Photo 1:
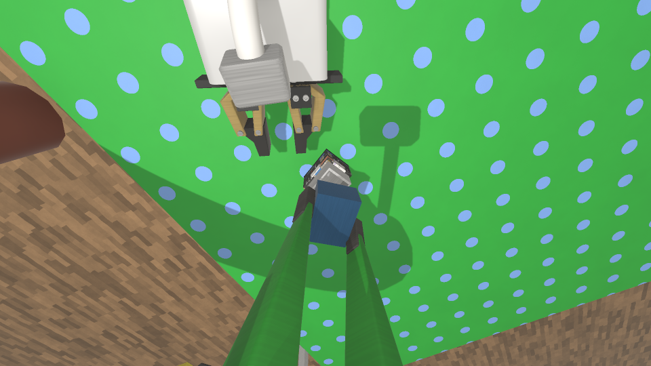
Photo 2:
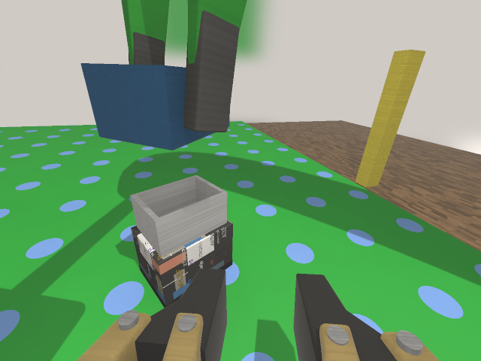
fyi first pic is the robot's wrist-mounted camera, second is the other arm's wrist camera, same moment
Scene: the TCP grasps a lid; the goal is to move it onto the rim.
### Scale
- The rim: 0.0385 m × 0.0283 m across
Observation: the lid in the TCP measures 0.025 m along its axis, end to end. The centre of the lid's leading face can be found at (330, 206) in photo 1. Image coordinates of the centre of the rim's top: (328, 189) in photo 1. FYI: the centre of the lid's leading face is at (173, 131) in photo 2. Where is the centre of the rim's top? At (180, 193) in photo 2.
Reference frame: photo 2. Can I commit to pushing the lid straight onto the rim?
Not yet. Turn the lid 24° clockwise, as seen from its back end. Then guide it straight on.

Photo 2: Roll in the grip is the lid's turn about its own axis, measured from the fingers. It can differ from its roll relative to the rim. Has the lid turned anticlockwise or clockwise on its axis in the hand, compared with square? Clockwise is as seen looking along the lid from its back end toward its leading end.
anticlockwise
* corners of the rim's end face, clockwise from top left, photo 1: (329, 167), (351, 183), (327, 210), (305, 196)
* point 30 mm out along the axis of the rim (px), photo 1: (330, 205)
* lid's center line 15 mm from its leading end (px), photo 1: (331, 215)
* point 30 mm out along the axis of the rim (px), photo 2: (174, 134)
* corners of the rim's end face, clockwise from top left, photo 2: (130, 195), (196, 174), (227, 192), (155, 221)
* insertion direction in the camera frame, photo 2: [-0.04, 0.90, 0.43]
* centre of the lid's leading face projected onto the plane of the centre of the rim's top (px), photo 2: (179, 193)
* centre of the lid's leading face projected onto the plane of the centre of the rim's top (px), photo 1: (328, 189)
